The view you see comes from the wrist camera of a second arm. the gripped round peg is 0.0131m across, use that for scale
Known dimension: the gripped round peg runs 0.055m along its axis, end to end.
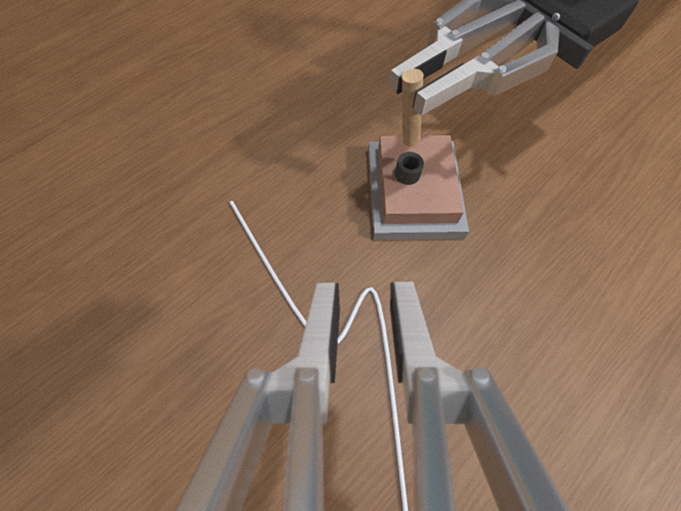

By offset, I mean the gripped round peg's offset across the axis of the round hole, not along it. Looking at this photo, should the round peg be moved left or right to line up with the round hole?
It should be moved right.

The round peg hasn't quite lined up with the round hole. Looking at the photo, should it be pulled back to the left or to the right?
It should be pulled back to the right.

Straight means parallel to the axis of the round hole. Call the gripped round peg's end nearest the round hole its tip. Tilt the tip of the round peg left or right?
Left

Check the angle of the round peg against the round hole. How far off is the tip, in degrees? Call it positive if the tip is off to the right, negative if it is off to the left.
+9°

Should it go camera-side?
No.

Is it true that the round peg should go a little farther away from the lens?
Yes

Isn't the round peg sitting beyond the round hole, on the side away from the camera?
No
